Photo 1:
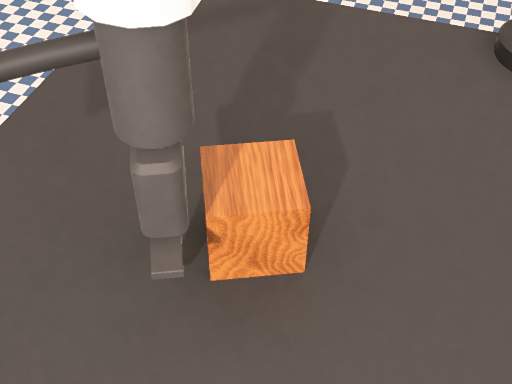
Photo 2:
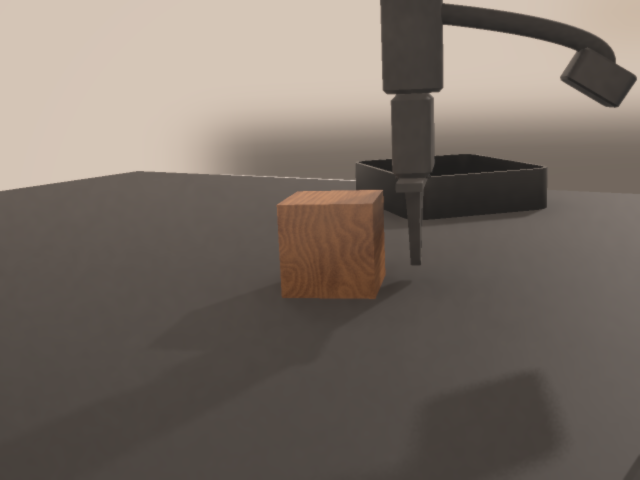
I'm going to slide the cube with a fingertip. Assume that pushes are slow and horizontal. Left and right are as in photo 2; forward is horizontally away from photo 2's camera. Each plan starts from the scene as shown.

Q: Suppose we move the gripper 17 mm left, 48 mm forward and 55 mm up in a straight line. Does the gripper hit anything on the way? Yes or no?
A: No

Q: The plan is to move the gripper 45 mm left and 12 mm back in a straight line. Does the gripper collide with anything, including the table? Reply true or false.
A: true

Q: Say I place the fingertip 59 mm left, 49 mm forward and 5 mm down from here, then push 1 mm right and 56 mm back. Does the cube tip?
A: No.

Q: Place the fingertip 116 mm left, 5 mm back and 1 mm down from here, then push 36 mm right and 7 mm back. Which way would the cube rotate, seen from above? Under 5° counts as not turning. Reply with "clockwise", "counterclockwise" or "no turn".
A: no turn

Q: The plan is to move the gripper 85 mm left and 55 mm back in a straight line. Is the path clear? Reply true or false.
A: false

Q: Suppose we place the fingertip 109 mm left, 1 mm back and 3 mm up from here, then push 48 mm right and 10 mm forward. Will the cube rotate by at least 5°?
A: Yes

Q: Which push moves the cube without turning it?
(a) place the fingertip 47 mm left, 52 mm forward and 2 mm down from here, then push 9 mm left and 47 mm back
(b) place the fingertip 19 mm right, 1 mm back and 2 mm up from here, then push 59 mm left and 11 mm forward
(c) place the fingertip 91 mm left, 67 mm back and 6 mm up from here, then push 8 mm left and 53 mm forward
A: (a)

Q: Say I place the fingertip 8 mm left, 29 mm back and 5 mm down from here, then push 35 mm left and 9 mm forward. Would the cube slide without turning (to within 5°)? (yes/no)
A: yes

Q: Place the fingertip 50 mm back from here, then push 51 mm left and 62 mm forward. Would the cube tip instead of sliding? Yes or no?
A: No

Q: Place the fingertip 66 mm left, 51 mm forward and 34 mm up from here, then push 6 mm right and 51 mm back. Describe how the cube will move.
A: It slides along with almost no turn.

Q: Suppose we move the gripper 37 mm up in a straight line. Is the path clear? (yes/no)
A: yes

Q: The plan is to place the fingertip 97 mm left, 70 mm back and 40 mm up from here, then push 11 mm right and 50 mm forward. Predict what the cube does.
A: It slides, and turns clockwise by about 30° (seen from above).
